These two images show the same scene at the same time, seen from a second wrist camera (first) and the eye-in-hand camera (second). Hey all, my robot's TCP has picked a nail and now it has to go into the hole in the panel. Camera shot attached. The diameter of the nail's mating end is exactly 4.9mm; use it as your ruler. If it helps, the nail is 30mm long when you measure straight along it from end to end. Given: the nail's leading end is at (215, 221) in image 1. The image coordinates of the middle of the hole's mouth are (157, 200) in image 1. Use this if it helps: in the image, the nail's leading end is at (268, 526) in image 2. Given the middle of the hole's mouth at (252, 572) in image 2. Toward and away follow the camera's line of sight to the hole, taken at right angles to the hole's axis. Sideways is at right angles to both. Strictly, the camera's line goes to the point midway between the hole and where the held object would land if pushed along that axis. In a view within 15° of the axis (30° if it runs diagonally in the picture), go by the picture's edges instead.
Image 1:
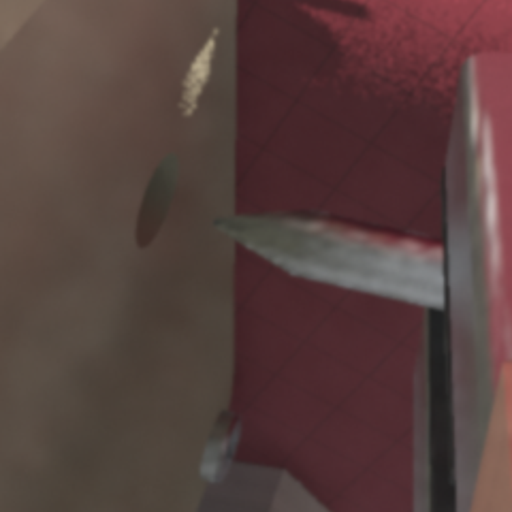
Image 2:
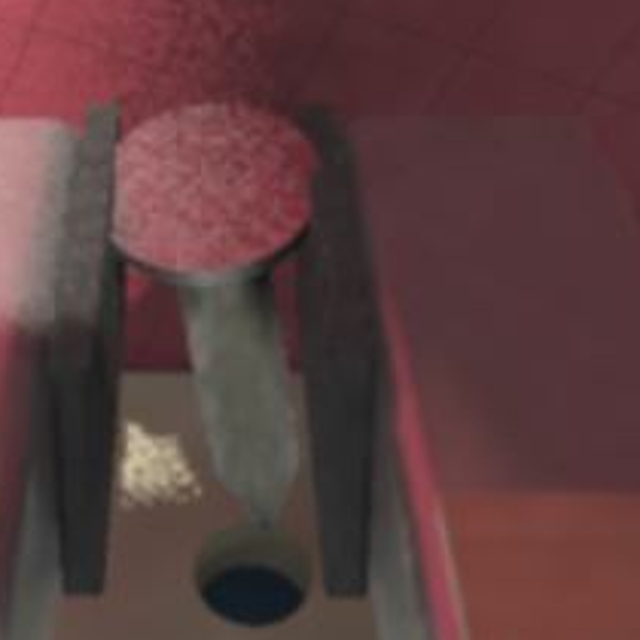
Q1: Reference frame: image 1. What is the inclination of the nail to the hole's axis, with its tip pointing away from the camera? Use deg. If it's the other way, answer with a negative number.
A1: 7
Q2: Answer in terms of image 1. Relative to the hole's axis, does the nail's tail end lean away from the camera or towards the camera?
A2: Towards
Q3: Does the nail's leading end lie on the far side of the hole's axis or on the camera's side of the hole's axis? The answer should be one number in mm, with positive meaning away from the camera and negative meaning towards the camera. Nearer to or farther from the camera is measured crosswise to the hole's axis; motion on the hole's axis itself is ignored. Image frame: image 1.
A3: 0.8
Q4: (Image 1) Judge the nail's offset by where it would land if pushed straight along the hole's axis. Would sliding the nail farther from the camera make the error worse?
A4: Yes
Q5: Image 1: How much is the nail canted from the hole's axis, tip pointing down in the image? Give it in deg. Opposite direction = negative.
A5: 1
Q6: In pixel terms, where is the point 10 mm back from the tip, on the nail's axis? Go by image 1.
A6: (334, 248)
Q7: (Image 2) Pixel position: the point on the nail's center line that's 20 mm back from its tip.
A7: (231, 316)
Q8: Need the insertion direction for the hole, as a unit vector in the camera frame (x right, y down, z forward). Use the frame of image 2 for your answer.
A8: [0.04, 0.78, 0.62]
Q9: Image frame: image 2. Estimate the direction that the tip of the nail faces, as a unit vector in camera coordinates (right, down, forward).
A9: [0.16, 0.74, 0.65]
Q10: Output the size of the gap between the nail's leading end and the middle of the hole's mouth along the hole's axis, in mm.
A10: 4.8
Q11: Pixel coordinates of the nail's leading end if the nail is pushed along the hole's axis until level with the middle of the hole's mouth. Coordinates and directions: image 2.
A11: (267, 571)
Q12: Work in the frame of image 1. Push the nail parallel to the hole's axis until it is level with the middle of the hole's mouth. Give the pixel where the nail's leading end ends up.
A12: (158, 206)
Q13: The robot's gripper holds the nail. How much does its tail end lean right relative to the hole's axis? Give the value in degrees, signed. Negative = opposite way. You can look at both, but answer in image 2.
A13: -6
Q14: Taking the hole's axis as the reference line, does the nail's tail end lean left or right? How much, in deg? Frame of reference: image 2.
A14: 6° left
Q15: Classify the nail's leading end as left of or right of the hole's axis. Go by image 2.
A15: Right
